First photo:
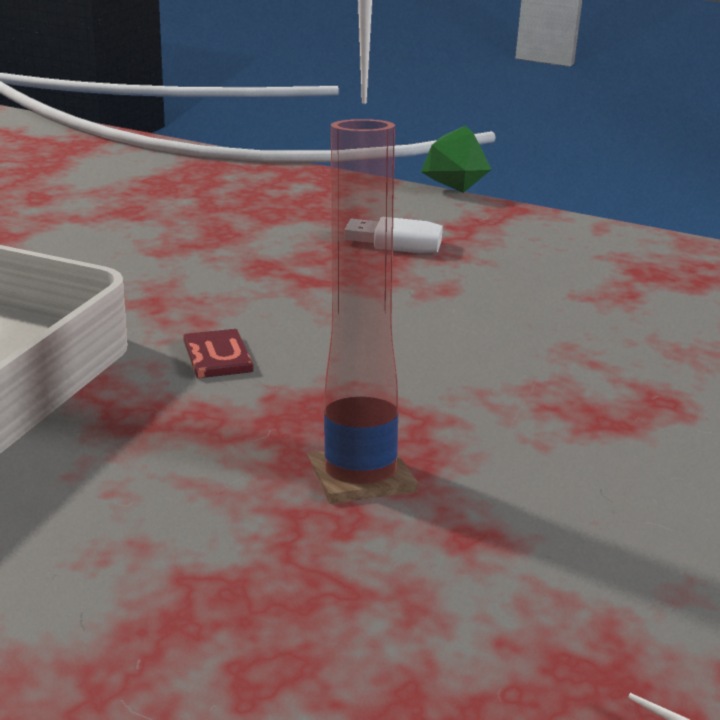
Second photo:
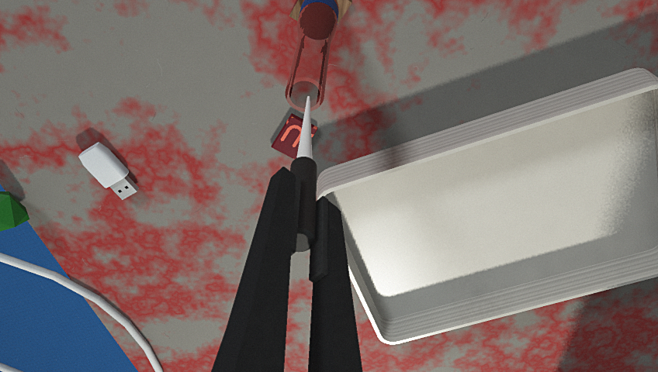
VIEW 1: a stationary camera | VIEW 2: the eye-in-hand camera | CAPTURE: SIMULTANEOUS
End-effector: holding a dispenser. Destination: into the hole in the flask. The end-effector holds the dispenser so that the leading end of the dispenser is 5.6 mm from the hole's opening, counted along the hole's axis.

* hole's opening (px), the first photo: (362,124)
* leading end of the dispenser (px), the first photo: (364,102)
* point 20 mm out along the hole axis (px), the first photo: (363,36)
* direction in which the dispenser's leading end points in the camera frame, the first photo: [-0.01, 0.90, 0.44]
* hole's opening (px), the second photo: (304,94)
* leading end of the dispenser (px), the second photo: (308,97)
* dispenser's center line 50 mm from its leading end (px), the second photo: (303,172)
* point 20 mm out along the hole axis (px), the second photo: (299,122)
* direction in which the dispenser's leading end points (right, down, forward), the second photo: [0.00, -0.57, 0.82]
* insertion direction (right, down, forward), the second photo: [0.06, -0.61, 0.79]
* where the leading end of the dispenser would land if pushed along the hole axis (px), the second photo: (309,90)
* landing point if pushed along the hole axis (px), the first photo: (364,127)
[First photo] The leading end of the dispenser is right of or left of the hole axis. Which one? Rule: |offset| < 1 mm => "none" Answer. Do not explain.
none
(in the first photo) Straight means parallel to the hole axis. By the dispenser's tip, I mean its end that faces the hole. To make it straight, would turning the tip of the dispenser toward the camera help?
Yes
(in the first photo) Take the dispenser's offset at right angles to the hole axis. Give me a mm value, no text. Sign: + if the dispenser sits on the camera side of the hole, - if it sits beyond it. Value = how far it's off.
2.9
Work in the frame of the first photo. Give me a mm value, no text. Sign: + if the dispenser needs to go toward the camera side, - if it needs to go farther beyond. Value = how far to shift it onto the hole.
-2.9
